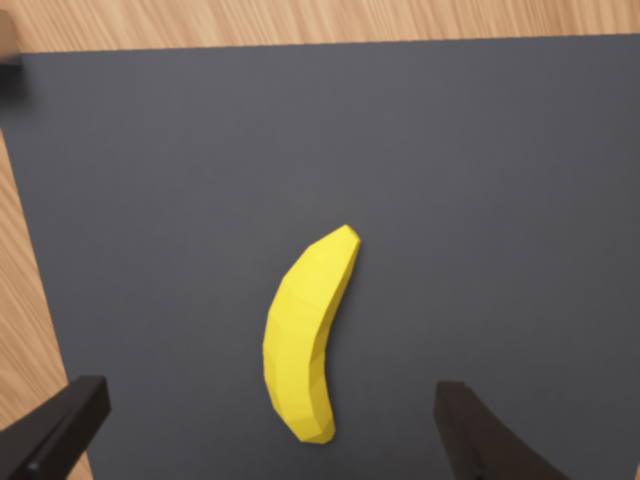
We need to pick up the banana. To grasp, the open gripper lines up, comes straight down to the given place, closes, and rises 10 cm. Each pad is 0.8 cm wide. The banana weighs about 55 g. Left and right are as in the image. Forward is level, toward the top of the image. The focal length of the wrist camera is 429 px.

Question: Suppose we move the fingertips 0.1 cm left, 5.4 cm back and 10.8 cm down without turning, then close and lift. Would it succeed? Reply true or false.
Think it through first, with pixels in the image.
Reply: Open fingertips: [221, 341] and [370, 344]
Their height above the table: 0.6 cm
Way in: clear.
The fingers overlap it by 2.0 cm from their tips.
Width at the pads: 3.0 cm
Once gripped, the pads press on it about 5° from head-on.
Weight: about 55 g
Center of mass: [304, 348], 0.5 cm horizontally from the middle of where it's gripped
The pads can hold that.
Answer: true

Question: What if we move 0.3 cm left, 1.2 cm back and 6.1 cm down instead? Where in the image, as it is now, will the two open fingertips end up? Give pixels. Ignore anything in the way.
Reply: [182, 313] and [384, 317]

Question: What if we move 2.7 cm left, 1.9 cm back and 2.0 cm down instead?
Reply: [59, 400] and [319, 404]

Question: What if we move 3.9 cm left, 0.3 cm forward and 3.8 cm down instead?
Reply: [41, 306] and [282, 311]

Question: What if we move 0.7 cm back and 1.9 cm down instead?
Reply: [145, 368] and [415, 373]
